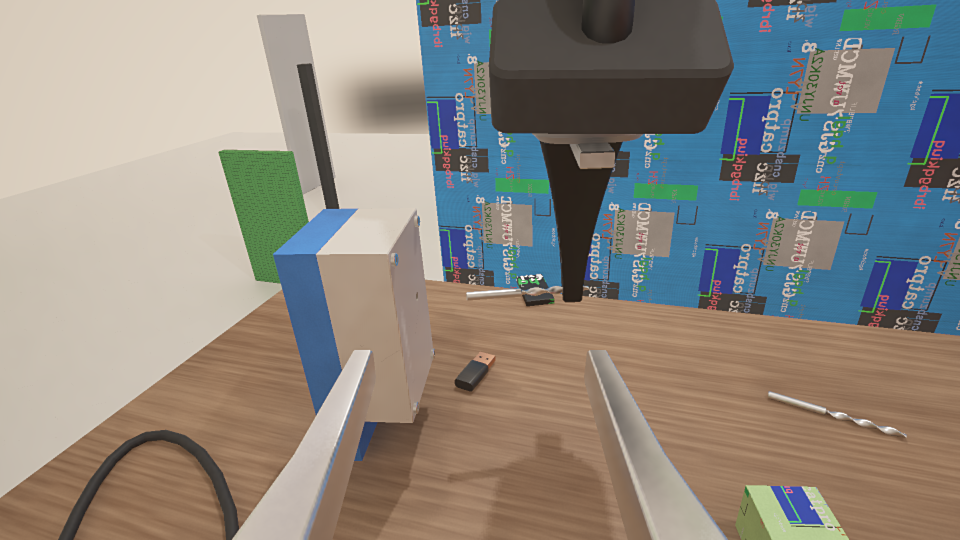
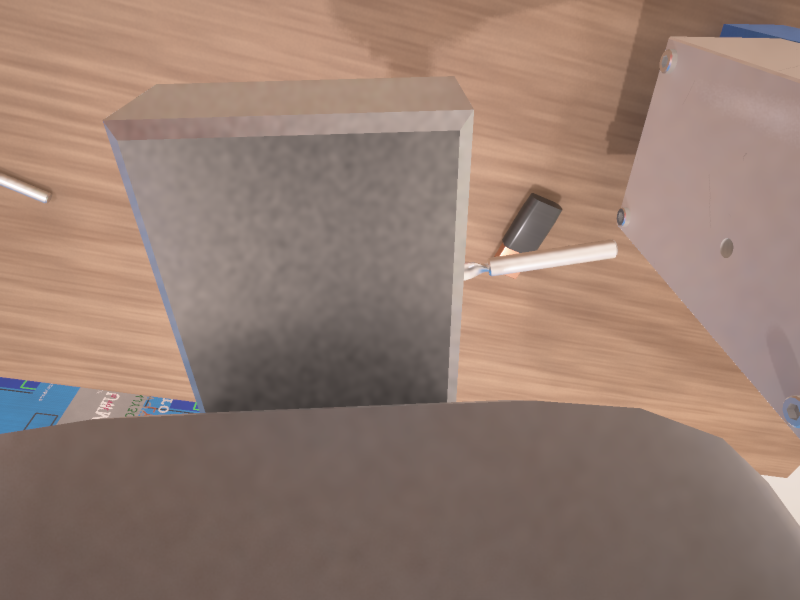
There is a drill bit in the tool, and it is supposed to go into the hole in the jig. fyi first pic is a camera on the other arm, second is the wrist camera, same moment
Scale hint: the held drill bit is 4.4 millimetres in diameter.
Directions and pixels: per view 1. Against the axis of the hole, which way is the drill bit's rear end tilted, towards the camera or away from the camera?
away

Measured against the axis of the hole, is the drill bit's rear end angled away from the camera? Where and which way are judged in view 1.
yes
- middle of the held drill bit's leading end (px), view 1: (466, 296)
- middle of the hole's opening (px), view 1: (417, 296)
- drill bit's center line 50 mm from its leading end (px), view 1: (559, 289)
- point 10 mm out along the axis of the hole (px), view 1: (435, 296)
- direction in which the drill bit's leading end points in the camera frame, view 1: [-1.00, 0.07, -0.06]
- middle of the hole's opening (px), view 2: (726, 248)
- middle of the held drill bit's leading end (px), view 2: (615, 248)
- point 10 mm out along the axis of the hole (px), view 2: (684, 248)
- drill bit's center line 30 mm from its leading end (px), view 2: (485, 267)
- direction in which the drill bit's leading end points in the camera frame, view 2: [0.99, -0.15, -0.08]
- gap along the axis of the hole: 2.7 cm
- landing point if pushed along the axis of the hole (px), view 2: (726, 248)
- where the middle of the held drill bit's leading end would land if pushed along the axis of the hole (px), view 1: (417, 296)

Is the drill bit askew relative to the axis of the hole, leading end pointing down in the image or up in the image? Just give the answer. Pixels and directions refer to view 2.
up

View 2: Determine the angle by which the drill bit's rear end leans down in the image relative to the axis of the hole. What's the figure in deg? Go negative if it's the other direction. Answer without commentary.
9
